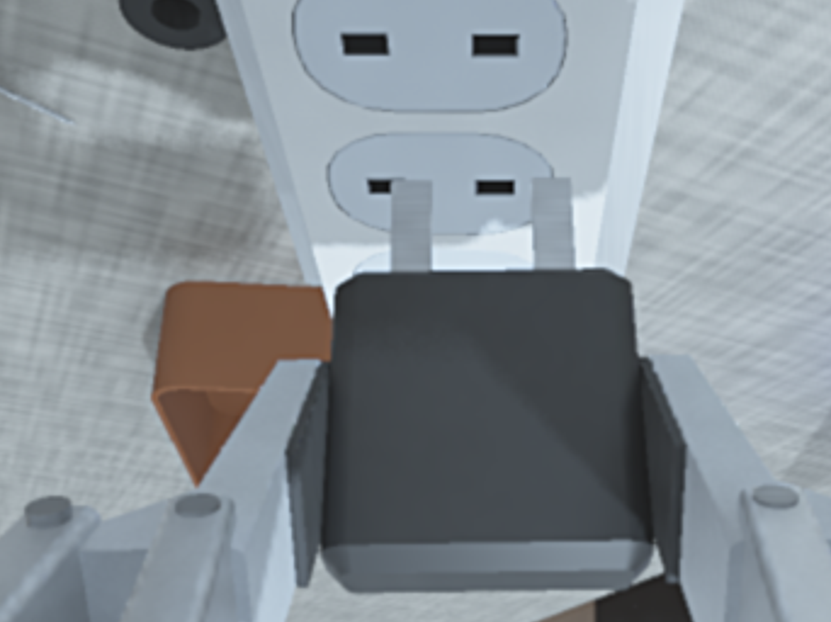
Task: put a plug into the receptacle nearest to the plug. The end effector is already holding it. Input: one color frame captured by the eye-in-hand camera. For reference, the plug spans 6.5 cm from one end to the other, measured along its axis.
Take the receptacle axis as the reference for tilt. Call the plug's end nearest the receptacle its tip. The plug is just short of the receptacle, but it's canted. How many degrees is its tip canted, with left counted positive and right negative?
+2°

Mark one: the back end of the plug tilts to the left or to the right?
right

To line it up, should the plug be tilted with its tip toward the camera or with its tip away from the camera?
Tilt it 3° with its tip toward the camera.

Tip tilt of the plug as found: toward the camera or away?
As found, the tip is tilted 3° away from the camera.

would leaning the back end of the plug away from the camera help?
yes

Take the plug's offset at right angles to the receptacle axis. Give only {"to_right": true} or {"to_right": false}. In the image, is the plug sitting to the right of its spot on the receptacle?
{"to_right": true}

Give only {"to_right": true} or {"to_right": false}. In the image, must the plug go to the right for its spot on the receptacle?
{"to_right": false}

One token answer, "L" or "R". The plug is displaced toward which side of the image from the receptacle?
R
